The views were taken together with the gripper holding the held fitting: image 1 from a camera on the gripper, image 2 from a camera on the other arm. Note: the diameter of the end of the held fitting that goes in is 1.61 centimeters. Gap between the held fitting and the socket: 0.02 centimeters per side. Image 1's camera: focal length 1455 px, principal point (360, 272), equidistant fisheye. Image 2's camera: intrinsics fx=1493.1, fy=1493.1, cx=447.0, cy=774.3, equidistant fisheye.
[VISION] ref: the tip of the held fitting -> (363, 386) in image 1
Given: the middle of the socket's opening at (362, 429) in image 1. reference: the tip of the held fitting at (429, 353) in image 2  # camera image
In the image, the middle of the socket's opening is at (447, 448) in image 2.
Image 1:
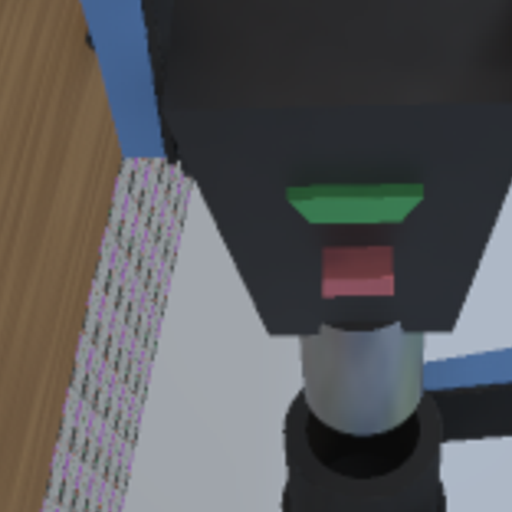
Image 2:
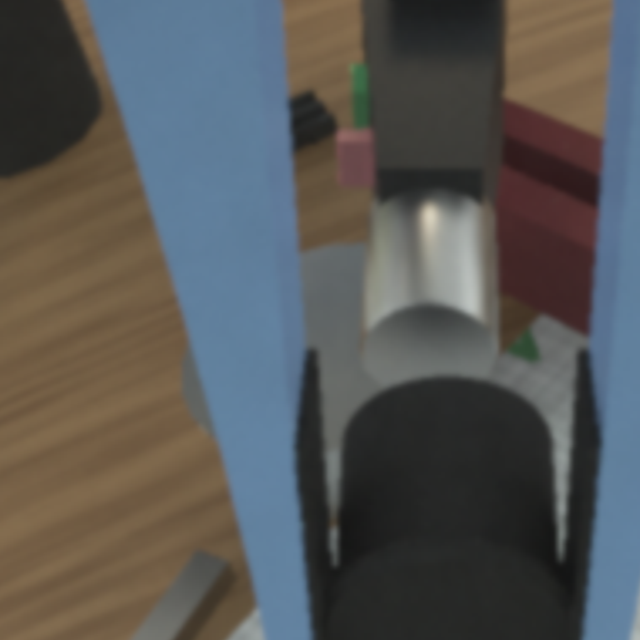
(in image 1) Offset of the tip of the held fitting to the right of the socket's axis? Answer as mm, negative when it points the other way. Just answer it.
+0.1

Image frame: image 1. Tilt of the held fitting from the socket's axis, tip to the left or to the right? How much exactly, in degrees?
Right, 1°

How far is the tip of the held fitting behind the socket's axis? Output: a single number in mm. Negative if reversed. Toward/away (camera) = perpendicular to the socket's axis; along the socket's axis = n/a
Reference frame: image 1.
-2.1

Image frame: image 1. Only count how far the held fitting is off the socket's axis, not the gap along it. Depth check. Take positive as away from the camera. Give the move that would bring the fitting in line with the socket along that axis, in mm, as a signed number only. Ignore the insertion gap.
+2.1

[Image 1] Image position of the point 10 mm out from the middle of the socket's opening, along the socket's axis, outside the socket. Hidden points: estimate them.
(362, 392)

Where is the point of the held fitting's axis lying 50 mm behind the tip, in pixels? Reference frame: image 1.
(354, 134)

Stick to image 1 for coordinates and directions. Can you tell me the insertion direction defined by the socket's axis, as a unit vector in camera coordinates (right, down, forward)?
[0.01, 0.60, 0.80]

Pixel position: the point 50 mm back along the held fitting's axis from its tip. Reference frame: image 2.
(433, 112)

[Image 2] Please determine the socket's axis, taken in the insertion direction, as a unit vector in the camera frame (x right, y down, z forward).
[0.00, 0.87, -0.50]

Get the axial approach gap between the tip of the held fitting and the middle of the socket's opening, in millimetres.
14.8 mm

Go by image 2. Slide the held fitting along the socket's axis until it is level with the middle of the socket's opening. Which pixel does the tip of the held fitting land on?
(428, 447)

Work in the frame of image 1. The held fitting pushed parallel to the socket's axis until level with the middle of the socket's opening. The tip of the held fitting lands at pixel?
(364, 441)

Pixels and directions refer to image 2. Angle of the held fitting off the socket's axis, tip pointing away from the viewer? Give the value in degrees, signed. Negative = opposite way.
-1
